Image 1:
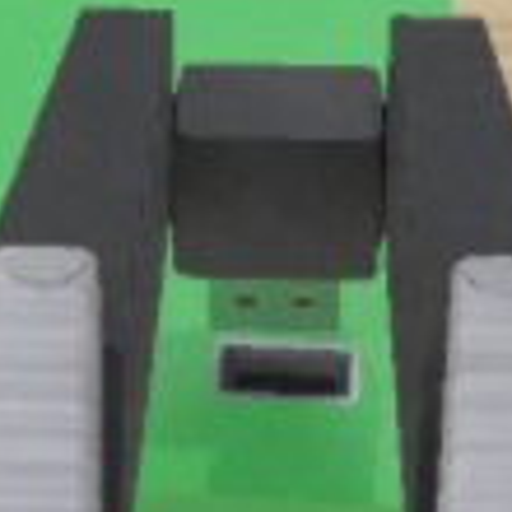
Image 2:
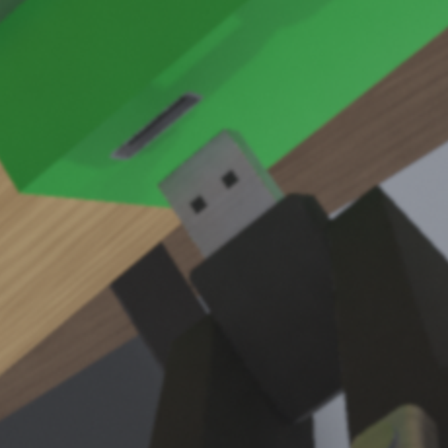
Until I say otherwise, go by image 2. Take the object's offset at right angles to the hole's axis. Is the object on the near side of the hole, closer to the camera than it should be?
No
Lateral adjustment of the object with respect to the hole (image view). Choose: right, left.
Left
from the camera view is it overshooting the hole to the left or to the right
to the right
